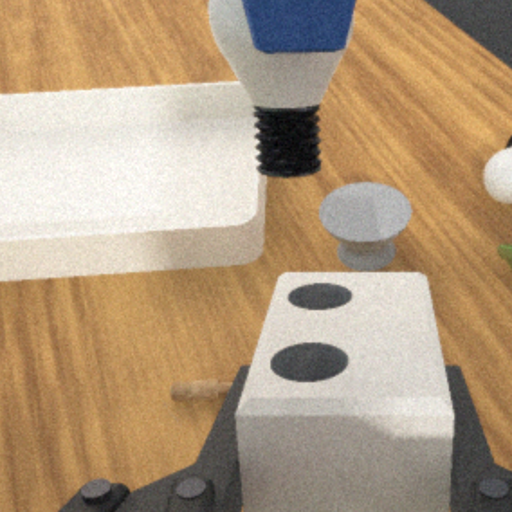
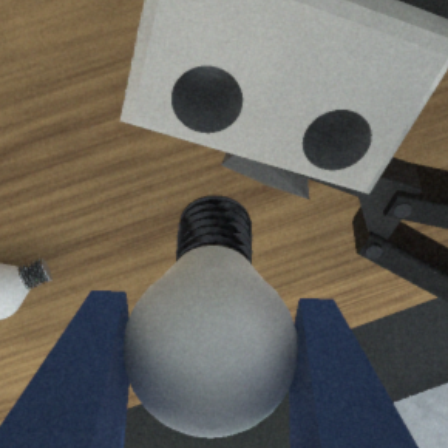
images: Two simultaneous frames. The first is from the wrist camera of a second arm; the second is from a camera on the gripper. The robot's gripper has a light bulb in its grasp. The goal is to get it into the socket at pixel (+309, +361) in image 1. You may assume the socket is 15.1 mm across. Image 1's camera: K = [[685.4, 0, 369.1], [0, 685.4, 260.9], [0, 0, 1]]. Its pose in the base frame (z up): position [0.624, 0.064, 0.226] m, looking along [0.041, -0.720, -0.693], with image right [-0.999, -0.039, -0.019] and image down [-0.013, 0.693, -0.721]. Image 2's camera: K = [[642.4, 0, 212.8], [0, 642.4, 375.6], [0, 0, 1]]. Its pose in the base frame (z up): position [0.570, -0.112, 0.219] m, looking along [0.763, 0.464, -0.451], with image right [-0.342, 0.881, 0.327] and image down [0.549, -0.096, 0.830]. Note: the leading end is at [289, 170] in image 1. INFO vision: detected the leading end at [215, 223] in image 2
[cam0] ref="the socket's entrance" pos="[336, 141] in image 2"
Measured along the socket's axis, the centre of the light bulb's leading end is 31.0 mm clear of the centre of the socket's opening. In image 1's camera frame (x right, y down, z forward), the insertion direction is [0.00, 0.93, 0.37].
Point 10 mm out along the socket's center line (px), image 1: [307, 314]
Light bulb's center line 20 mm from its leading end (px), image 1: [285, 71]
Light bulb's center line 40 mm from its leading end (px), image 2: [208, 397]
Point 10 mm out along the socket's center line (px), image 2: [341, 169]
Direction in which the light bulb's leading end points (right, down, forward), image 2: [0.03, -0.80, 0.59]
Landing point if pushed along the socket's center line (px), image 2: [218, 128]
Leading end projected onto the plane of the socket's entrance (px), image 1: [295, 303]
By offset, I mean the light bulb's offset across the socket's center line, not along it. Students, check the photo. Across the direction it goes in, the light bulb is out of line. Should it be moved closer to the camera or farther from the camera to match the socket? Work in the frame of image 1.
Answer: Closer
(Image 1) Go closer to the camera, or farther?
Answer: Closer.
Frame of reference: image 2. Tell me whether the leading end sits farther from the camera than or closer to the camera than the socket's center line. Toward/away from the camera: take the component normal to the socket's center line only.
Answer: Closer
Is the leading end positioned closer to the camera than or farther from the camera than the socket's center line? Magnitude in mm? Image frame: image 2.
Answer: Closer, 6.1 mm
